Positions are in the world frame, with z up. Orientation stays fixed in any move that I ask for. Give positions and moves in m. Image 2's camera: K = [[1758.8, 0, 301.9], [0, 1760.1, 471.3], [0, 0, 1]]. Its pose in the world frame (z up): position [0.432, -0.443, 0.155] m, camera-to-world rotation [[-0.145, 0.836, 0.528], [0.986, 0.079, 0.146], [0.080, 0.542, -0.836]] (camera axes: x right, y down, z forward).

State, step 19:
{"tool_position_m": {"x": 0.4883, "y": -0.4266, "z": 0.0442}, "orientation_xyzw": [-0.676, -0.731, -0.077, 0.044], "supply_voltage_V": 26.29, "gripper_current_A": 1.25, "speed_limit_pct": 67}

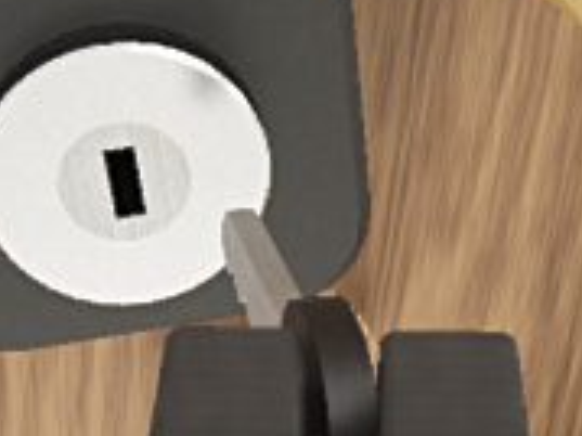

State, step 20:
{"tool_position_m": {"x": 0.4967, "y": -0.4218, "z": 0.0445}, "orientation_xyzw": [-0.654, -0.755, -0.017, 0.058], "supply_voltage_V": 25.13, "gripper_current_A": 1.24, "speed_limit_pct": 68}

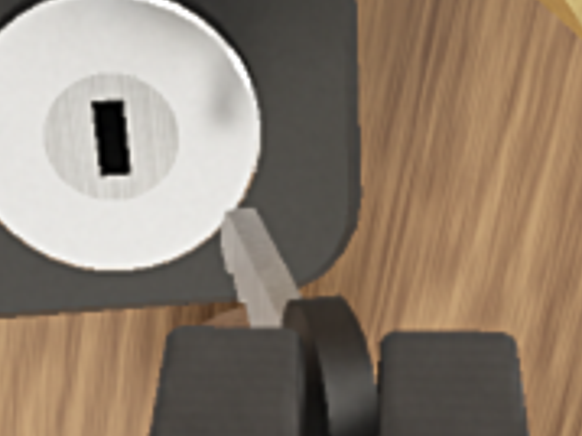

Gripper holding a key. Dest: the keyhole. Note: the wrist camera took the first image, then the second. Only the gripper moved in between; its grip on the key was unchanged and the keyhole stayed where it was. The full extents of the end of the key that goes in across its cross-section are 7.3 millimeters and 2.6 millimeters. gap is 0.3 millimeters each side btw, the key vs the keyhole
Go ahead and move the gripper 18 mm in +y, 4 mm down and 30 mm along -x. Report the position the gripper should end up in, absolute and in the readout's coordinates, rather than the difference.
{"x": 0.4667, "y": -0.4038, "z": 0.0405}
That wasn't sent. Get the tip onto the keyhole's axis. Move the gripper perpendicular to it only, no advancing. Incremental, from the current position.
{"x": -0.0024, "y": -0.0118, "z": 0.0000}
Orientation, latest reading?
[-0.654, -0.755, -0.017, 0.058]
